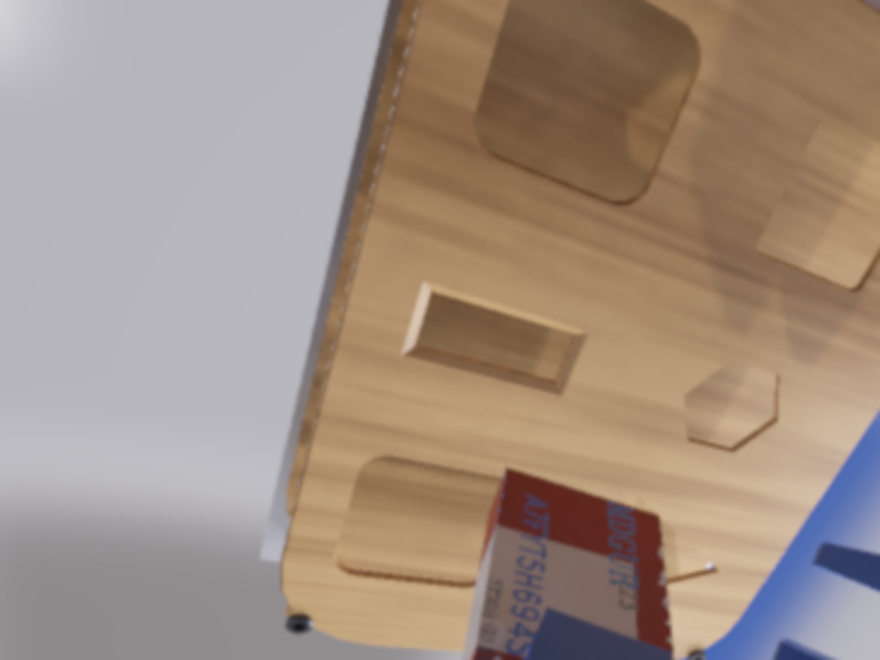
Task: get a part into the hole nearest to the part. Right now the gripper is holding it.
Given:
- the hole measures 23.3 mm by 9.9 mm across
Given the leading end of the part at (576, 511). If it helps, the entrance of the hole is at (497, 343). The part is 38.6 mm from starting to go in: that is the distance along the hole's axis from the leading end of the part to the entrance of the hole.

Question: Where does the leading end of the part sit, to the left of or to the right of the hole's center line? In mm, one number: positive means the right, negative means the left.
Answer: 4.9
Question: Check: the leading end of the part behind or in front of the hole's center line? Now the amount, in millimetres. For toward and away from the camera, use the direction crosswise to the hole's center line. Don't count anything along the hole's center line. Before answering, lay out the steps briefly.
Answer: Tip at (576, 511), hole at (497, 343)
Gap along the axis ≈ 38.6 mm
Pushed straight in, it lands at (534, 361)
Its miss has a component of 25.1 px away from the viewer
Scale that way ≈ 5.46 px/mm
Offset = 25.1 / 5.46 = 4.6 mm
So: behind, 4.6 mm
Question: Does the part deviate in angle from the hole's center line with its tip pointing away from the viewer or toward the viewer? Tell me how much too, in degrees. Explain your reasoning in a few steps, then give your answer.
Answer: If it were straight, the part would be seen about 42° from end-on
It's seen about 35° from end-on
Its rear end leans 42 - 35 = 7° toward the viewer, so its tip points away from the viewer
So: away, 7°
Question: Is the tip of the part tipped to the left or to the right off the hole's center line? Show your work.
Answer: Tip at (576, 511)
20 mm back along its center line: (572, 610)
If it were straight, that would be at (606, 621)
The difference has a component of 30.9 px to the left
At about 8.81 px/mm, that's 30.9 / 8.81 = 3.5 mm
Its rear end leans asin(3.5 / 20) = 10° that way, so its tip points to the right
So: right
